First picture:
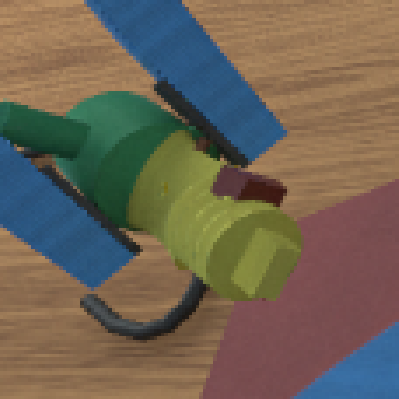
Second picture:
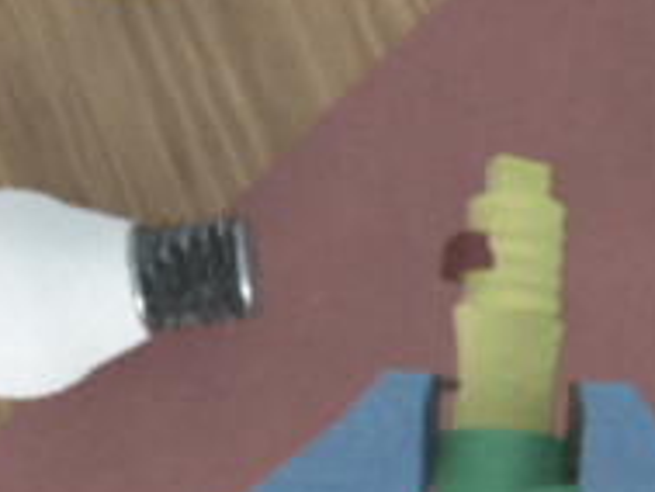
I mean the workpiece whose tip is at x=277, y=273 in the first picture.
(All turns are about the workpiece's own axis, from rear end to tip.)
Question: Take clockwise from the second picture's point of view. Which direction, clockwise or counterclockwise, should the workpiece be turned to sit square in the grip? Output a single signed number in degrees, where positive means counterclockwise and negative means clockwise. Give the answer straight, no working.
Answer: 27.0
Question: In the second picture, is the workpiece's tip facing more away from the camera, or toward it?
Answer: away
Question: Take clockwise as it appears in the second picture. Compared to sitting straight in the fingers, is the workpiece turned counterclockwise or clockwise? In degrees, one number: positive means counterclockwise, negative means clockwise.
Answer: -27.0
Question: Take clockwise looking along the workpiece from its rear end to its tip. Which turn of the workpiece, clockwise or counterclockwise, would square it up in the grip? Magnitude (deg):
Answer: 27.0 degrees counterclockwise
